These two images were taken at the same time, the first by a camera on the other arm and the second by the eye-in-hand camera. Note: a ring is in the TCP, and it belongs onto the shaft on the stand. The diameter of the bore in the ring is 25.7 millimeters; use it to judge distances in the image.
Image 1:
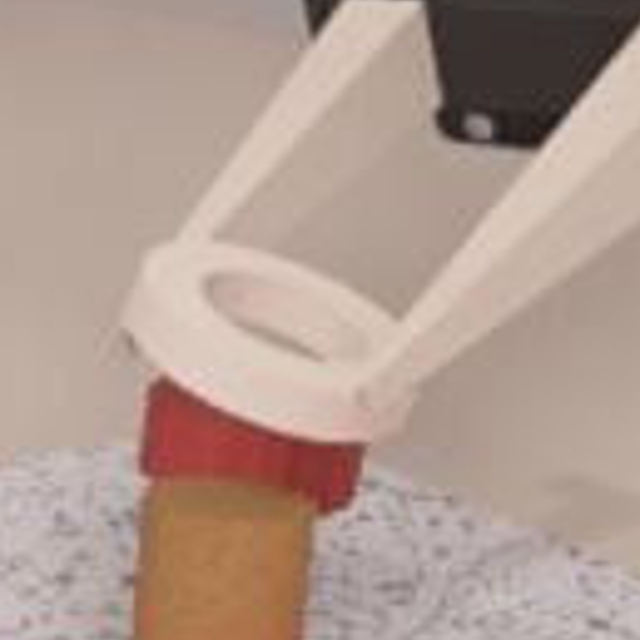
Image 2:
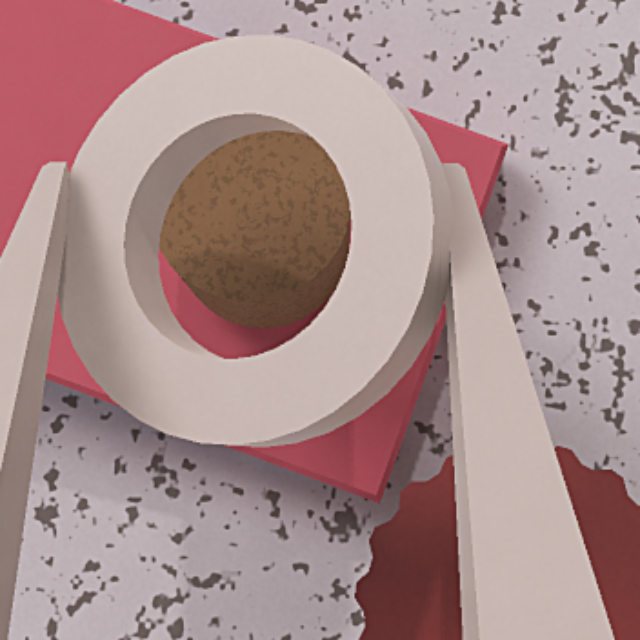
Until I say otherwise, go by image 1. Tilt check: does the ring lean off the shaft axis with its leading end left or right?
left
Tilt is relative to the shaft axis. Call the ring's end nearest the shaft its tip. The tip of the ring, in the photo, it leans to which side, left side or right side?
left
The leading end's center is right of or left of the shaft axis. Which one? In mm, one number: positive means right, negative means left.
2.8
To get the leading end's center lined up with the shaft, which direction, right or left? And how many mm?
2.8 mm left
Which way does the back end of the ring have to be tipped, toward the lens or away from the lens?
Away from the lens
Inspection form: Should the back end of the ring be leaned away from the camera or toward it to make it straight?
The back end should be leaned 14° away from the camera.
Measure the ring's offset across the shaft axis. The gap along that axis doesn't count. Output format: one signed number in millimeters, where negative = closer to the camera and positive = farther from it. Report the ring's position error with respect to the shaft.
8.6
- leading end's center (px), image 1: (264, 361)
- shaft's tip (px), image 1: (230, 498)
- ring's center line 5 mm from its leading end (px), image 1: (277, 331)
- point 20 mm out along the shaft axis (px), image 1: (244, 360)
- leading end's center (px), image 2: (264, 246)
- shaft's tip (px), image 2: (249, 199)
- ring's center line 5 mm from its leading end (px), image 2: (245, 238)
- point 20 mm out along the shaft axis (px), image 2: (238, 165)
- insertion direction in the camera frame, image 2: [-0.04, 0.19, 0.98]
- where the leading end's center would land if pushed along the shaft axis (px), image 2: (272, 269)
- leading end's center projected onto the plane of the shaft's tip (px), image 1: (251, 486)
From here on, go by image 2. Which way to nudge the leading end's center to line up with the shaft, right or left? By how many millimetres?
2.9 mm left
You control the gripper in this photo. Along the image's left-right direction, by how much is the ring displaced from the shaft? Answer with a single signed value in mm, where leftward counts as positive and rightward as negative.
-2.9 mm
